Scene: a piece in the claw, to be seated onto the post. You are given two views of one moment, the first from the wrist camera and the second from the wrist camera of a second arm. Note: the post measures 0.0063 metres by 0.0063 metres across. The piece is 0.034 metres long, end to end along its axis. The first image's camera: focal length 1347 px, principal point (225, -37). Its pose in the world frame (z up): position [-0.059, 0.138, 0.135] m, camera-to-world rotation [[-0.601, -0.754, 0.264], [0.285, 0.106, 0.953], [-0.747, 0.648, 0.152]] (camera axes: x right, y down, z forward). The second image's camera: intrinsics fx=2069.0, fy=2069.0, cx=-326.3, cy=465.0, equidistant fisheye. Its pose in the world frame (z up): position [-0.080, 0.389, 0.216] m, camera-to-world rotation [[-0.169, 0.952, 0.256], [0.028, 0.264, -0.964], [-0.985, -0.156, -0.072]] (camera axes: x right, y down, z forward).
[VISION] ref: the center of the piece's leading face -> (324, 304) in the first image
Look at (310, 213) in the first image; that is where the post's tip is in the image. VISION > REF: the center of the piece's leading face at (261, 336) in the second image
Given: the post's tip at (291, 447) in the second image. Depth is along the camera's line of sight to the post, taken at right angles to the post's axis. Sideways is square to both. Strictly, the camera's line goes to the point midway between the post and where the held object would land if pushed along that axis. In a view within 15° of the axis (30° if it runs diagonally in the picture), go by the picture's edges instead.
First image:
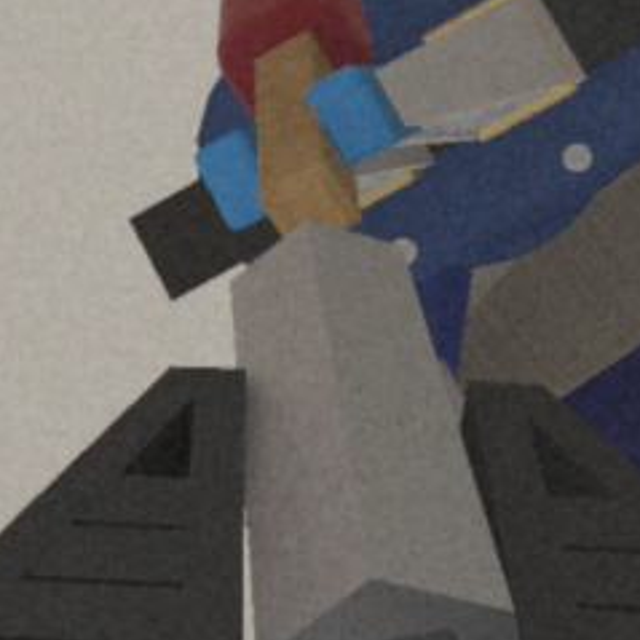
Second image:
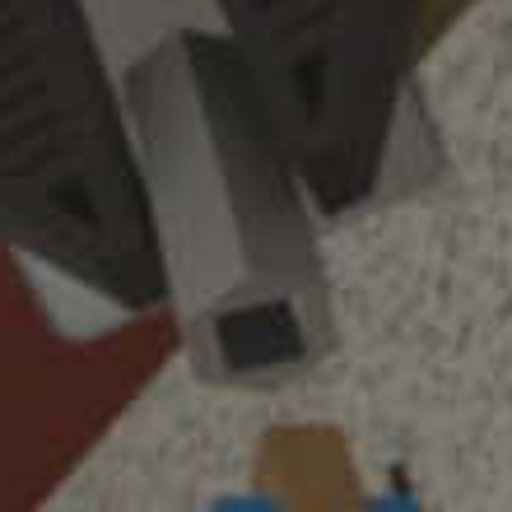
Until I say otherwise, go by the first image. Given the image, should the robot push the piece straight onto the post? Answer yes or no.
No. Swing the piece's tail end 3 degrees left, pivoting on its leading end. Roll it 20 degrees counterclockwise, as seen from its tail end. Shift the piece 1.1 mm towards the camera. Then guide it straight on.
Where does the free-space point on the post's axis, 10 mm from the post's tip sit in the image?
(315, 279)
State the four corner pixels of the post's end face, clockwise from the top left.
(264, 204), (321, 172), (355, 223), (299, 254)
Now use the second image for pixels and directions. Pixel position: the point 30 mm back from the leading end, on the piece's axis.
(200, 112)
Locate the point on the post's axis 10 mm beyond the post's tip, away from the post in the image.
(263, 360)
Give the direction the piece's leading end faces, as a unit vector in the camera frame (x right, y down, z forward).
[-0.03, 0.72, -0.70]
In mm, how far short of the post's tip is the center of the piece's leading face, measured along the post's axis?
11.6 mm
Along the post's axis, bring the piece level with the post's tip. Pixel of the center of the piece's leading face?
(294, 435)
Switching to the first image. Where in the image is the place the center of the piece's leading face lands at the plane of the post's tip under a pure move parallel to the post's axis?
(317, 225)
